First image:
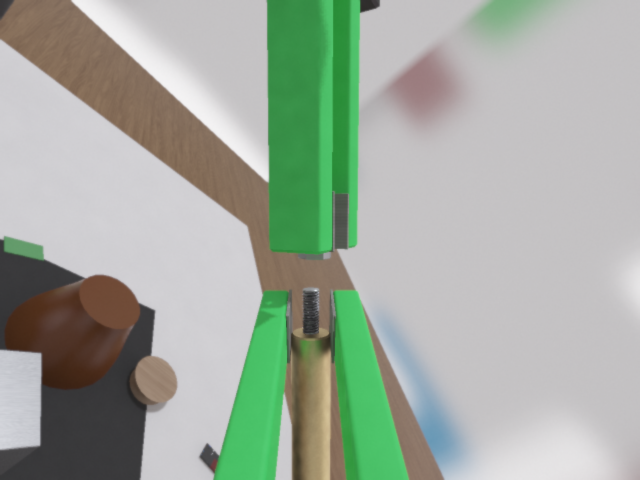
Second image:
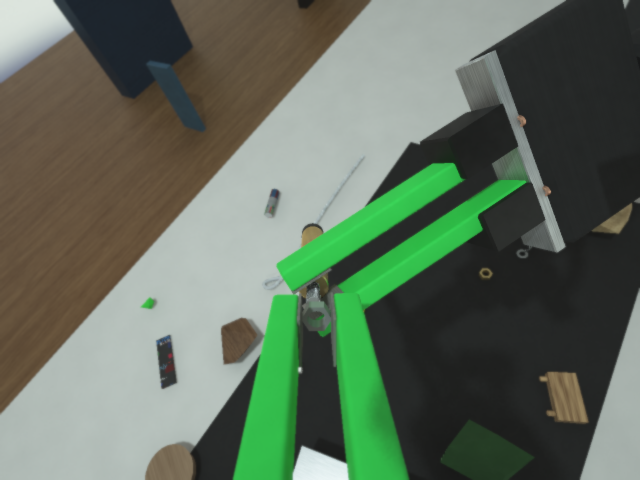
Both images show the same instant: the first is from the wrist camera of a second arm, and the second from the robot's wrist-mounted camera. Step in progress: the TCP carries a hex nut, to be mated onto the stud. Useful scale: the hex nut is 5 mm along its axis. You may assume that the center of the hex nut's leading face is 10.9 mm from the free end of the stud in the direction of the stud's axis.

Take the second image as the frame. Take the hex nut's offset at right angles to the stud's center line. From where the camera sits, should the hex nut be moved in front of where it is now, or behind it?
behind
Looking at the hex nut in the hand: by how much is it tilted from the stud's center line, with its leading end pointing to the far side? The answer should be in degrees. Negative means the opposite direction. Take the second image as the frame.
0
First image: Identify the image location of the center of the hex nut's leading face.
(314, 258)
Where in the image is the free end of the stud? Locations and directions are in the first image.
(310, 289)
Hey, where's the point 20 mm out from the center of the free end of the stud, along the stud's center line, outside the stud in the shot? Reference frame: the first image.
(310, 231)
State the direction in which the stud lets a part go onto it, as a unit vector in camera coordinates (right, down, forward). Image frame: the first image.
[0.00, 1.00, 0.09]
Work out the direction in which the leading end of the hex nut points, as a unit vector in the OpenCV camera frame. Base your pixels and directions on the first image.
[-0.01, 1.00, 0.08]
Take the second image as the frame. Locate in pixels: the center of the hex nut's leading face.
(316, 312)
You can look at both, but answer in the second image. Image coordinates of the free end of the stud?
(313, 303)
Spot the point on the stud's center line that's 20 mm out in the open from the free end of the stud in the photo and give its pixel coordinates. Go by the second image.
(313, 330)
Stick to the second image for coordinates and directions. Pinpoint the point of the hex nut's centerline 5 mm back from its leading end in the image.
(316, 319)
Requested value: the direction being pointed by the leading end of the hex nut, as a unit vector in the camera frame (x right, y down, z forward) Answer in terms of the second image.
[0.01, -0.34, 0.94]
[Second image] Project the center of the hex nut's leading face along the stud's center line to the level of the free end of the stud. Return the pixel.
(316, 298)
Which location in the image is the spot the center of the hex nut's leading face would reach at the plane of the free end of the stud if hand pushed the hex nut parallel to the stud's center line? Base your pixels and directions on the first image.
(314, 290)
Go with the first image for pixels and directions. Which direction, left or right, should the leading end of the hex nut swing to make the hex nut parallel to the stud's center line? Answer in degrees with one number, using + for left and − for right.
0
